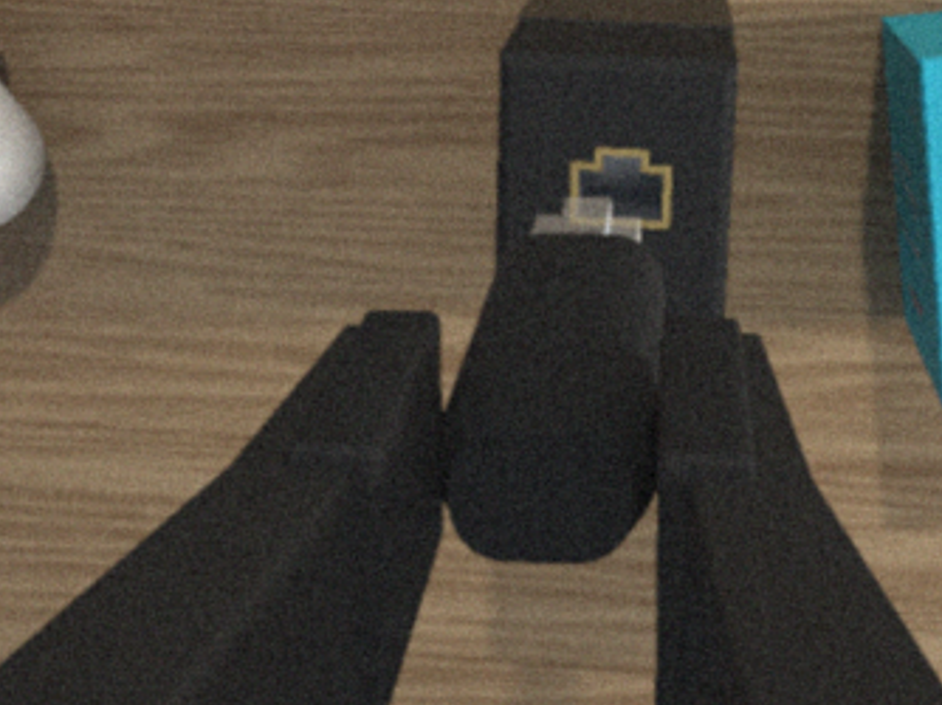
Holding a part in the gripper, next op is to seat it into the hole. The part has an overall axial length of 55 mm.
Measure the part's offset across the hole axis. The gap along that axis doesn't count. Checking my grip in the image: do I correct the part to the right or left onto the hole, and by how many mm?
Right, 3.0 mm
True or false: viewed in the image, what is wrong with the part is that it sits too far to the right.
False
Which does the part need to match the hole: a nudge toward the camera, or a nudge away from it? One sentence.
It needs a nudge away from the camera.
